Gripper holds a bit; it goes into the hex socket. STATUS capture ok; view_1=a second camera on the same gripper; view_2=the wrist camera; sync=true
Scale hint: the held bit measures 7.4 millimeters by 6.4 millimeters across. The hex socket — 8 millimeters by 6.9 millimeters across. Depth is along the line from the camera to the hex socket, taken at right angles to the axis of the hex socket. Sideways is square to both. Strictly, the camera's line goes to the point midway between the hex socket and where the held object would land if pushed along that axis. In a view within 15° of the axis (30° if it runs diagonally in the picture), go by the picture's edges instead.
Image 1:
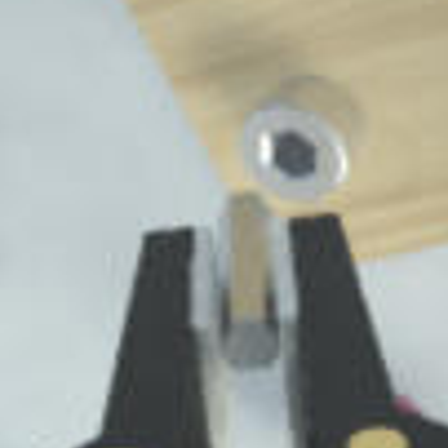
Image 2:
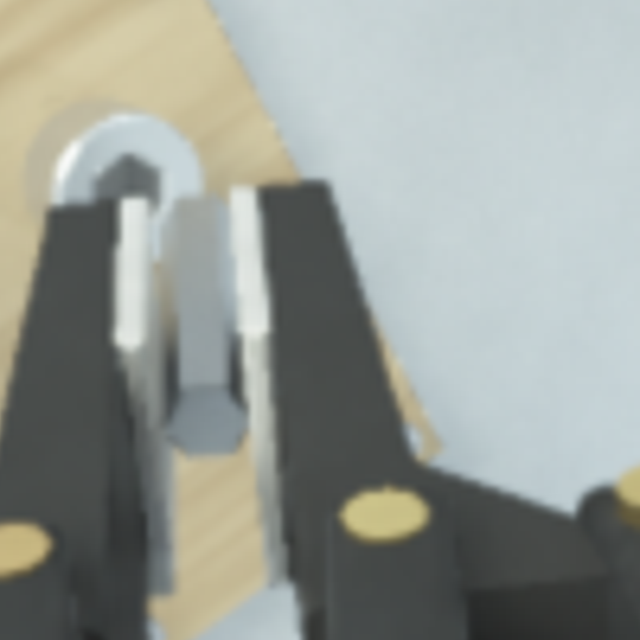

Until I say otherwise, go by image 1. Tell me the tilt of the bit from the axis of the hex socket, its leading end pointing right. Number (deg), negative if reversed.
-14
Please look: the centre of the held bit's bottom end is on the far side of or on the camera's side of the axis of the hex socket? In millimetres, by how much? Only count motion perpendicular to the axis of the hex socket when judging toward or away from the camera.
Far side, 1 mm
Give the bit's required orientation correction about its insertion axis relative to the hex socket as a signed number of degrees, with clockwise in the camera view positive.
-21°
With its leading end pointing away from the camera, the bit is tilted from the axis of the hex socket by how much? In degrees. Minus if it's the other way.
+21
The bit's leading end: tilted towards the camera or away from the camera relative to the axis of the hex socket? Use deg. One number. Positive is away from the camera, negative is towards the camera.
+21
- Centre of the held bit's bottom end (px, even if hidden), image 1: [245, 213]
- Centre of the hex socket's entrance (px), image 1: [290, 156]
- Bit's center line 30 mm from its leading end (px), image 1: [249, 322]
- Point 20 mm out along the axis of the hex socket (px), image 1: [234, 233]
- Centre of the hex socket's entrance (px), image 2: [131, 194]
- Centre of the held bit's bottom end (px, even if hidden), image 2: [199, 225]
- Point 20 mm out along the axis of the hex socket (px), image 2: [216, 242]
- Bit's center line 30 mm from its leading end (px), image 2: [206, 388]
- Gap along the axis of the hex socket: 15 mm
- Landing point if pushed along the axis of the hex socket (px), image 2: [136, 190]
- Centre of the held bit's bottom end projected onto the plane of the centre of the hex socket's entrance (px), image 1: [286, 157]
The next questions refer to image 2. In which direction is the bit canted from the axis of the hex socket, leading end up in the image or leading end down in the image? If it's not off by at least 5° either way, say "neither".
Up
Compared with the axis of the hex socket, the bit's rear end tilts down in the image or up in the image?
Down
